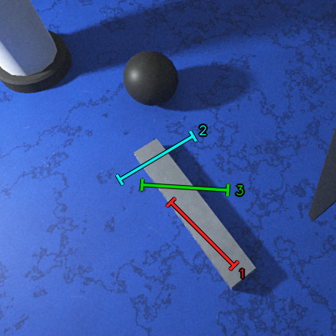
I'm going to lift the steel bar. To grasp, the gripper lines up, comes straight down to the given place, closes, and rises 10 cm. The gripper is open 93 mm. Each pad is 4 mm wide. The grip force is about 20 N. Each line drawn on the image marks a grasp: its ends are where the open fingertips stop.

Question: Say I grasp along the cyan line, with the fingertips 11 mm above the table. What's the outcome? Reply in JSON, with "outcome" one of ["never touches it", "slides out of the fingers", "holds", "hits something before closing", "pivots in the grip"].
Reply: {"outcome": "pivots in the grip"}
